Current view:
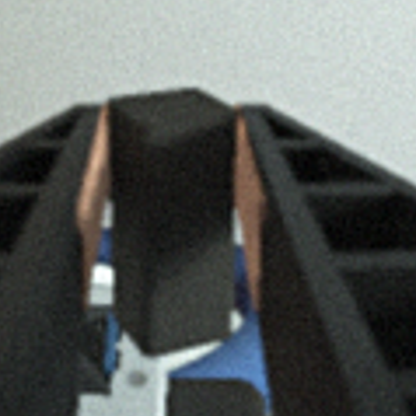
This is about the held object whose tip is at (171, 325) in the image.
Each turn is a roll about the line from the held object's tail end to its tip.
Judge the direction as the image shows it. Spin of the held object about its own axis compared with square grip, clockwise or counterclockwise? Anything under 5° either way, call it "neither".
counterclockwise
